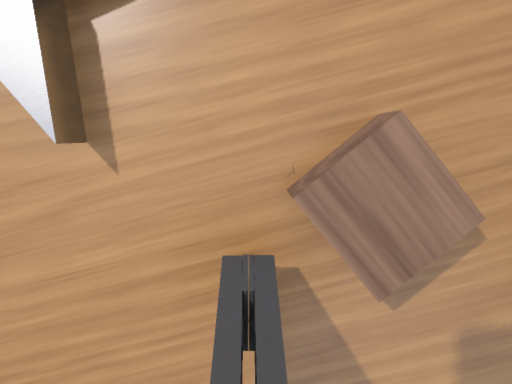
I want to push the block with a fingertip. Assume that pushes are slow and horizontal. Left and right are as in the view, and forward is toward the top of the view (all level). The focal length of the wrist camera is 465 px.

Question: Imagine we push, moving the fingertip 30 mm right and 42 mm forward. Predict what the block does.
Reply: It slides, and turns clockwise by about 45° (seen from above).
